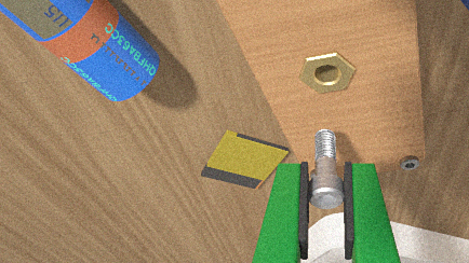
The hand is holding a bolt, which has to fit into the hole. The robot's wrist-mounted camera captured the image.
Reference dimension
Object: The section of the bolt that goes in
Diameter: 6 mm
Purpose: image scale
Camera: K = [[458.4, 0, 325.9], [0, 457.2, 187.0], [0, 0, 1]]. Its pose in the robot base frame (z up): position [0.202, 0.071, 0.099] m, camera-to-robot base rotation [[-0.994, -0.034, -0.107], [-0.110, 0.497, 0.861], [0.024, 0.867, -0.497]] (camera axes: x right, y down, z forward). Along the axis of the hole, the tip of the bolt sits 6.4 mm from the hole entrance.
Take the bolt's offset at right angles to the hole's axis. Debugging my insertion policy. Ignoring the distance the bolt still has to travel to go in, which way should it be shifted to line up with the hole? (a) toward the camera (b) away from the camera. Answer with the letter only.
a
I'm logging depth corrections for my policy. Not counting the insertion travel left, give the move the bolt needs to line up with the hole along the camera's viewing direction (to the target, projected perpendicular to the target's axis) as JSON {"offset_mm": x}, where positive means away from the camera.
{"offset_mm": -17.3}
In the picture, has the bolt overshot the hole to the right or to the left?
It has overshot to the left.
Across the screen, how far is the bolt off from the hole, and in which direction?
1.1 mm to the left
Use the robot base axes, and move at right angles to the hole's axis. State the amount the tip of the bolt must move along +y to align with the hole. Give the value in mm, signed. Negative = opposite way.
-17.3
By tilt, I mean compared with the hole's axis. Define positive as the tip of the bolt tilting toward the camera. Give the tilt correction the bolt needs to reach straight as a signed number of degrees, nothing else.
7
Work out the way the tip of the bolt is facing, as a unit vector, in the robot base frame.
[-0.02, 0.11, -0.99]
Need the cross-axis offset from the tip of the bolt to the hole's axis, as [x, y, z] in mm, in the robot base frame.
[1.2, -17.3, 0.0]
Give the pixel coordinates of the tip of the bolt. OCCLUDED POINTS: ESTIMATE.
[325, 135]
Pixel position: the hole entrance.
[327, 75]
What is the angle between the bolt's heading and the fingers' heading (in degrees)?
6°
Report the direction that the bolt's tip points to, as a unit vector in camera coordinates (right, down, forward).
[-0.02, -0.81, 0.59]
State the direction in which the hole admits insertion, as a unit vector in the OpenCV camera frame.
[-0.02, -0.87, 0.50]
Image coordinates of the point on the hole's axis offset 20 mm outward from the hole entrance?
[329, 138]
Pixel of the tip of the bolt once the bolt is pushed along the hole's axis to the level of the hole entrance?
[324, 117]
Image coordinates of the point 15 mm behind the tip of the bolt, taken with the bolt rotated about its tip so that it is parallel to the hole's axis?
[326, 181]
